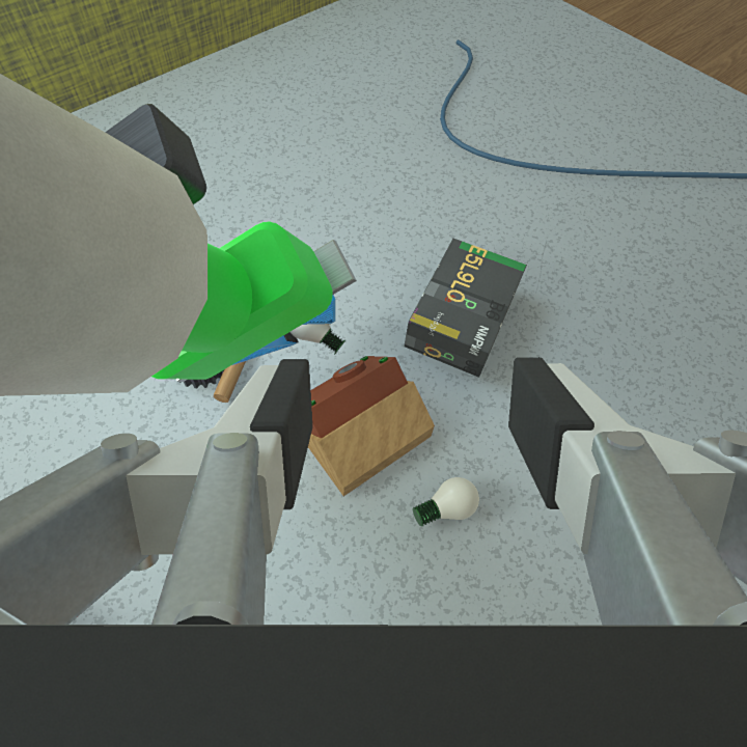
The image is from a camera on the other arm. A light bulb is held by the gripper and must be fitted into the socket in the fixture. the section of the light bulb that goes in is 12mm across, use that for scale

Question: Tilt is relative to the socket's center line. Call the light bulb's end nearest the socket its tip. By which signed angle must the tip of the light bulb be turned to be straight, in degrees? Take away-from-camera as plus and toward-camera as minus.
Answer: +10°
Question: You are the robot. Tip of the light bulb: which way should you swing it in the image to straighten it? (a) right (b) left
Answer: b
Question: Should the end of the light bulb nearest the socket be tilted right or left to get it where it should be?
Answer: left
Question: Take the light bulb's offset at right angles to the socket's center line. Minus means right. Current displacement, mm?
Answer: -1.7 mm
